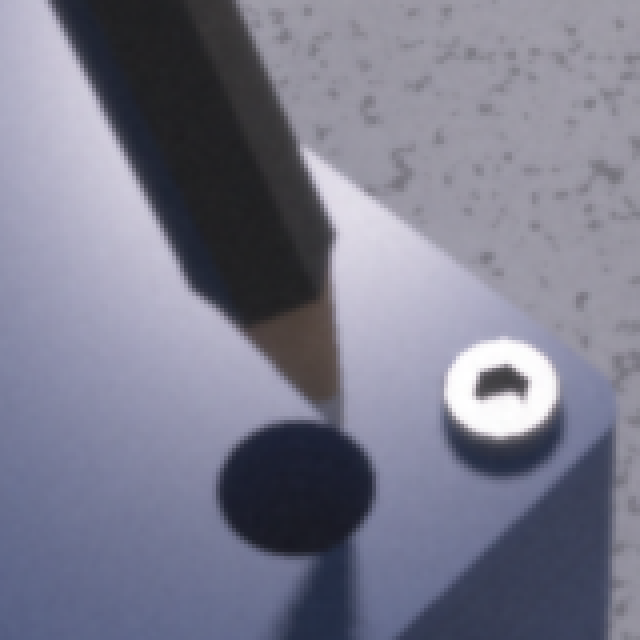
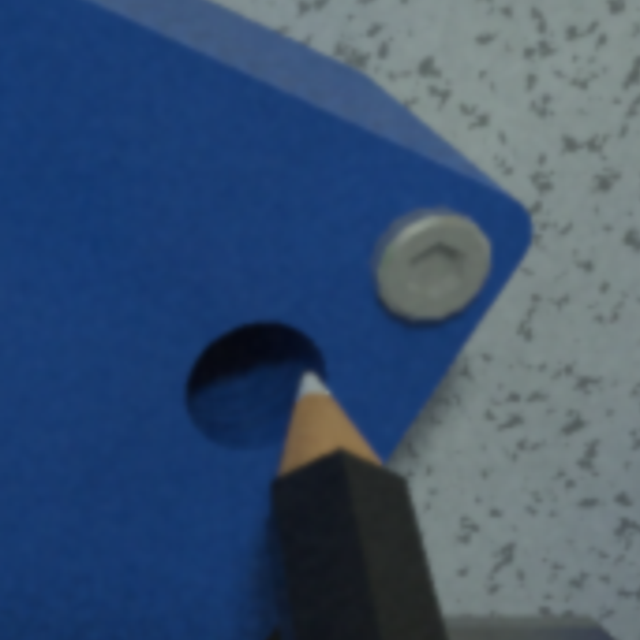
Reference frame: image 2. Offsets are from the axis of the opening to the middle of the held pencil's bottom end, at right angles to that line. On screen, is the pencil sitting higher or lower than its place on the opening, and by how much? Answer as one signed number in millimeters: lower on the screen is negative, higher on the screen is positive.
+2.3 mm
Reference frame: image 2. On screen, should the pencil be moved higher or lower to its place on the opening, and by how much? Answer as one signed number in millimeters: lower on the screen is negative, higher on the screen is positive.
-2.3 mm
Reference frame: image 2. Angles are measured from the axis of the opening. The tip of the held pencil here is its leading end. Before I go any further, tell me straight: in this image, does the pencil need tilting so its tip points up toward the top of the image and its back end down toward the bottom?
No
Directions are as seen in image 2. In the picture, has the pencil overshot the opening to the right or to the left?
It has overshot to the right.
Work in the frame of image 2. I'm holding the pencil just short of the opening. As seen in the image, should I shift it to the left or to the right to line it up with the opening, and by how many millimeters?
To the left, 1.8 mm
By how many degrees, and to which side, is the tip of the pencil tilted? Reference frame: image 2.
11° to the right
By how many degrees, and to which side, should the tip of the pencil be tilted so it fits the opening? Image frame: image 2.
11° to the left
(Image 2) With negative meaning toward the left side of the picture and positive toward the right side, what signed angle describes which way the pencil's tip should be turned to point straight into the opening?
-11°
